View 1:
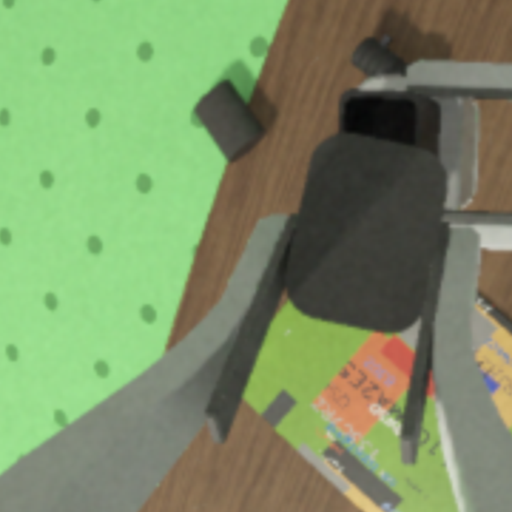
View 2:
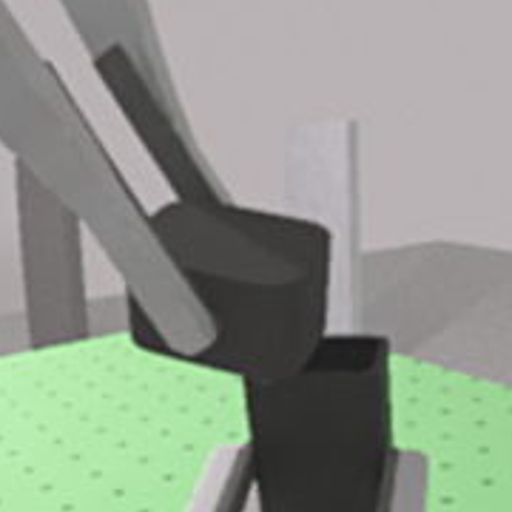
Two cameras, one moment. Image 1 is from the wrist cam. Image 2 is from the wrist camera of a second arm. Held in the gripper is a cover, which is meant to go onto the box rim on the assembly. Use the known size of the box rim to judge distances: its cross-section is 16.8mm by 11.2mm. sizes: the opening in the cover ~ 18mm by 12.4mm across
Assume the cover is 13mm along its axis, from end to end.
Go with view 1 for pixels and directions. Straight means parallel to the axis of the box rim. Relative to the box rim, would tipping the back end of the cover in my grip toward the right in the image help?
No
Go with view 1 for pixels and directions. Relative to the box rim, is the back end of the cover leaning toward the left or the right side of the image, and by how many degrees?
Toward the right side, 9 degrees
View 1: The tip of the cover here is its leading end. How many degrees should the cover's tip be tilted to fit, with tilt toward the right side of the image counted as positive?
9°
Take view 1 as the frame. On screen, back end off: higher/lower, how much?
Higher, 7°
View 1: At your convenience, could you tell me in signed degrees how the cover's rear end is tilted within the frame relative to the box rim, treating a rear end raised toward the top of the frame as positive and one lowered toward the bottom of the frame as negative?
+7°
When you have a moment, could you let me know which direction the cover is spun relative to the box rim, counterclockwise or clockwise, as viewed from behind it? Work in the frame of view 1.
Clockwise
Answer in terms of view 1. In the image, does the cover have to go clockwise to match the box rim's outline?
No.
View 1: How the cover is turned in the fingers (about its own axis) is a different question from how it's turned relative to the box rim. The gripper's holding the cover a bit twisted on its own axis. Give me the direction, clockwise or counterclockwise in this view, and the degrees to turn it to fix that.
Counterclockwise, 8°
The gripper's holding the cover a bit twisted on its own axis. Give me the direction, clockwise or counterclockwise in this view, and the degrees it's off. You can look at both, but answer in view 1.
Clockwise, 8°
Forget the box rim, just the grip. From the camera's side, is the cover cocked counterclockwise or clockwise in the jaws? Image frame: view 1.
clockwise
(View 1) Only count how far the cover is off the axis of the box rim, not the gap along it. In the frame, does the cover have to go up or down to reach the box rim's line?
It has to go up in the frame.
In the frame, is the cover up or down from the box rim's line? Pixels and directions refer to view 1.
It's down from the line in the frame.
